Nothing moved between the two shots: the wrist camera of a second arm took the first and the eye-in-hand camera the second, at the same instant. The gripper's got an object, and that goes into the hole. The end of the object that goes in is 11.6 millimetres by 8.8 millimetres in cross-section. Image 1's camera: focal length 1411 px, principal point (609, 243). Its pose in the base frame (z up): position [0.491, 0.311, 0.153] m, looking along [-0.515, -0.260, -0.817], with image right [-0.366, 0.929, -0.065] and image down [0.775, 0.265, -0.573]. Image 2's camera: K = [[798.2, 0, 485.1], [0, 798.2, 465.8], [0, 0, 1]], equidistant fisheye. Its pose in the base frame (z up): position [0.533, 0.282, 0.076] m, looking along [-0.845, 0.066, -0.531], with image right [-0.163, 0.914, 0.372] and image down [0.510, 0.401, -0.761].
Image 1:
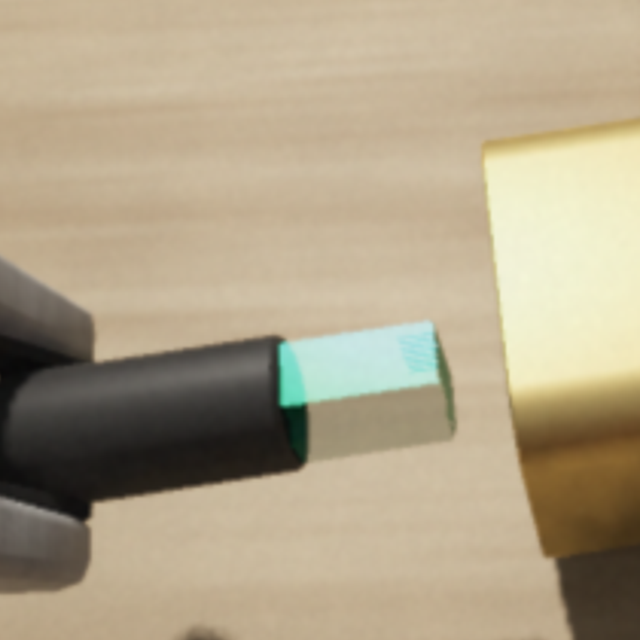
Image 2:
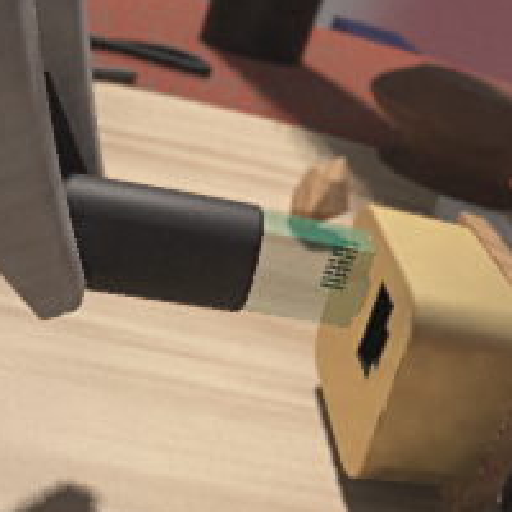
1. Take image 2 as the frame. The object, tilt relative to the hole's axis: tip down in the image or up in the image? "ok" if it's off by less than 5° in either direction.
ok
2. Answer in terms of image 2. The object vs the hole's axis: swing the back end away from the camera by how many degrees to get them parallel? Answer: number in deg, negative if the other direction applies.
0.1
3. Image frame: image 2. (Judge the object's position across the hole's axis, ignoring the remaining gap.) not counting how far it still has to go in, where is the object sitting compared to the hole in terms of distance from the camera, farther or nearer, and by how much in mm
nearer, 6.8 mm
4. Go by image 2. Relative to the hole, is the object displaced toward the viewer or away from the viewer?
Toward the viewer
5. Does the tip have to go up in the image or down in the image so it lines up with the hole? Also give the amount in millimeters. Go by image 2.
down, 6.6 mm
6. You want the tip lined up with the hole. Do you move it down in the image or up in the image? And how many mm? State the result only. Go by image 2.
down, 6.6 mm
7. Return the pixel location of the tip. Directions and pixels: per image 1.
(446, 378)
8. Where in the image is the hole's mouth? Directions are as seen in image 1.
(513, 386)
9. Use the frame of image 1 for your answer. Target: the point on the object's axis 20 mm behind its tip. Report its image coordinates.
(242, 410)
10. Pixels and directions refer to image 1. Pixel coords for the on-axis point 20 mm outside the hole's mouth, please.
(323, 415)
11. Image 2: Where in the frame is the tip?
(358, 279)
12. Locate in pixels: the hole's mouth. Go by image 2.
(374, 330)
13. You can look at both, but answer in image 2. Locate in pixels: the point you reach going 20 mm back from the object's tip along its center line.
(212, 252)
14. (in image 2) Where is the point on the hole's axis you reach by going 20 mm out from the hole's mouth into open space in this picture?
(239, 308)
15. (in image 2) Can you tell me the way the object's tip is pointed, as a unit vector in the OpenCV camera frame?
[0.87, 0.10, 0.47]
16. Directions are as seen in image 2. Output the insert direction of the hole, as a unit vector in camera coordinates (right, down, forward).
[0.88, 0.10, 0.47]
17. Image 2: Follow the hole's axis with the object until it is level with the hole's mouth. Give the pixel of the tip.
(399, 287)
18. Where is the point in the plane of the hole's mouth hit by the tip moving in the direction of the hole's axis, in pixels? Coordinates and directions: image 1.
(506, 369)
